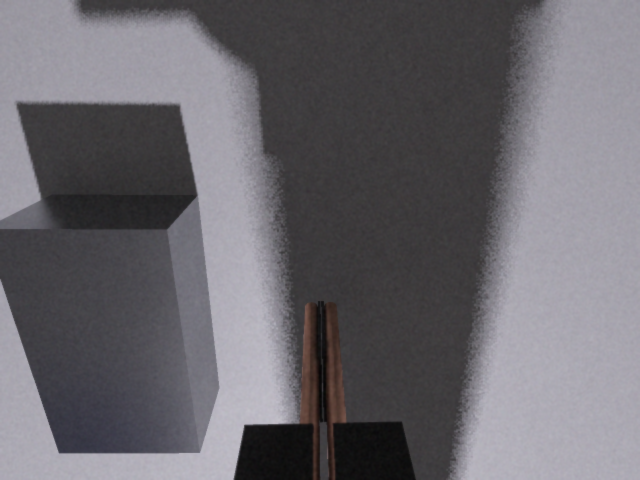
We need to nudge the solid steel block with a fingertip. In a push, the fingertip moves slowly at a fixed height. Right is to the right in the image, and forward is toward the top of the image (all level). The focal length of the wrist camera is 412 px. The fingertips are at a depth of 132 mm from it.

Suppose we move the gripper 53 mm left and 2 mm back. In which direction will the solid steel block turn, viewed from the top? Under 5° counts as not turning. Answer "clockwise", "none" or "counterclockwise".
none
